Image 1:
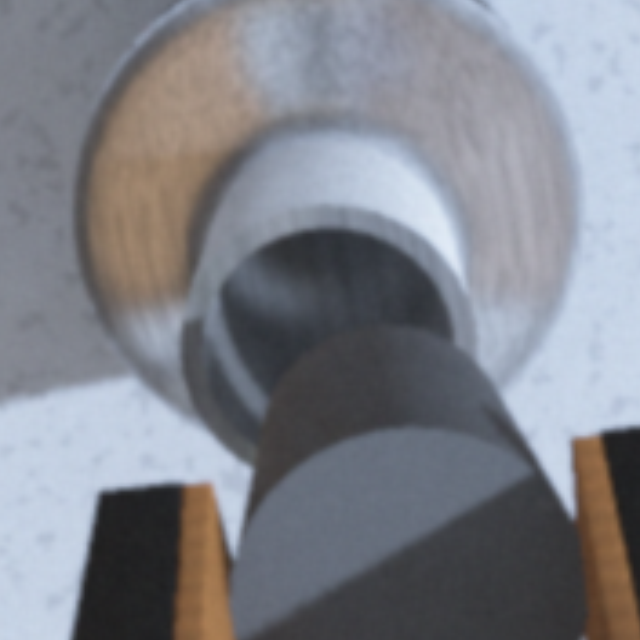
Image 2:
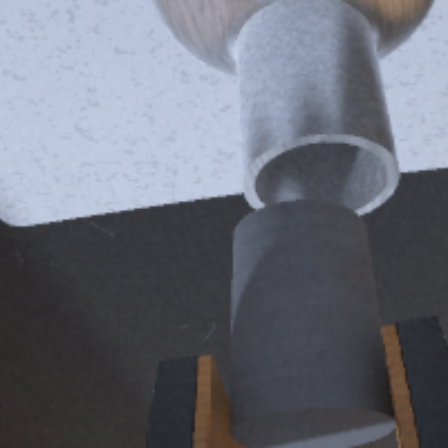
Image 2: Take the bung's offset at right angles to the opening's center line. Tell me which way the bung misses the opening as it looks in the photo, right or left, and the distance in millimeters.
Left, 4.9 millimeters
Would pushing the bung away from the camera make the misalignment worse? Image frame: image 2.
No
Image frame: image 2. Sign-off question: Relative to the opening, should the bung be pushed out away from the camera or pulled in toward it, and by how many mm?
Out away from the camera, 5.2 mm
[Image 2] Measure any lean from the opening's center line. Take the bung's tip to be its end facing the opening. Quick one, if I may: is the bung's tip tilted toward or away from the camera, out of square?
Toward
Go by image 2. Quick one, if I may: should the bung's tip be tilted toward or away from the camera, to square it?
Away
